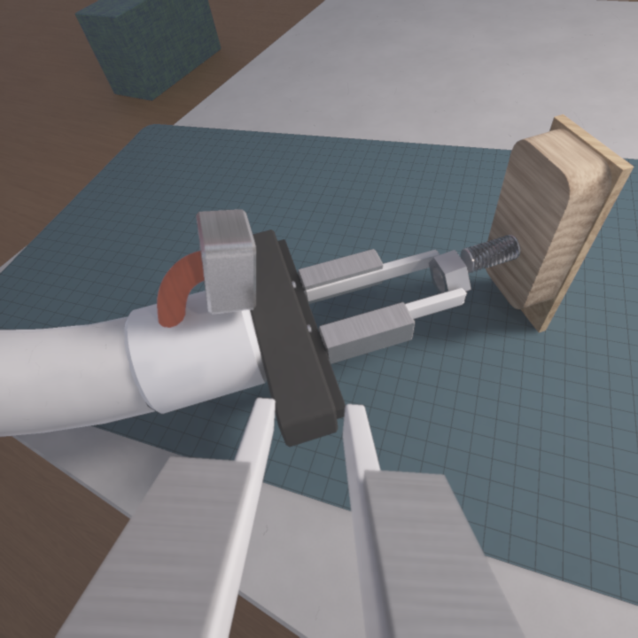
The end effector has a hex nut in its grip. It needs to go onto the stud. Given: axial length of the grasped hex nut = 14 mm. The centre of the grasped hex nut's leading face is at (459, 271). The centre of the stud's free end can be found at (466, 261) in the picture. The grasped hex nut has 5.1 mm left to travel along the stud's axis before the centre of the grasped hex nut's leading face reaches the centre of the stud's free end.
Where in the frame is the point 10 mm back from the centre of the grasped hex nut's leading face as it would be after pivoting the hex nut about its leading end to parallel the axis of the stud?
(444, 276)
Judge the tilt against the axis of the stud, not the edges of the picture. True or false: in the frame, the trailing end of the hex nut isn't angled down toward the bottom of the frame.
False
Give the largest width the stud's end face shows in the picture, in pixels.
24 px
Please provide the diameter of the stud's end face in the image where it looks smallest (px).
11 px
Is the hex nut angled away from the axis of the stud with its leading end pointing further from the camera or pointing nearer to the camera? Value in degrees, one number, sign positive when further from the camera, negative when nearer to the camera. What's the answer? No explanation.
-4
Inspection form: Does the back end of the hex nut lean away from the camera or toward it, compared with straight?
The back end leans 4° away from the camera.
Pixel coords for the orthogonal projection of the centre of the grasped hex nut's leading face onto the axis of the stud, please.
(458, 263)
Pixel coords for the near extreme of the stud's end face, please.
(471, 259)
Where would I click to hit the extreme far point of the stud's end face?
(461, 262)
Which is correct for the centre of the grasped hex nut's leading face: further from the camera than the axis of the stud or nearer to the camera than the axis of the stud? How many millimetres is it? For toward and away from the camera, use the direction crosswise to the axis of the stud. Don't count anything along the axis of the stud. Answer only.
further, 2 mm
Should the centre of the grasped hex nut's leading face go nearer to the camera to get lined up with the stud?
yes
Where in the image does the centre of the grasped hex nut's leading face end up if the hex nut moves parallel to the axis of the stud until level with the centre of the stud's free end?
(467, 269)
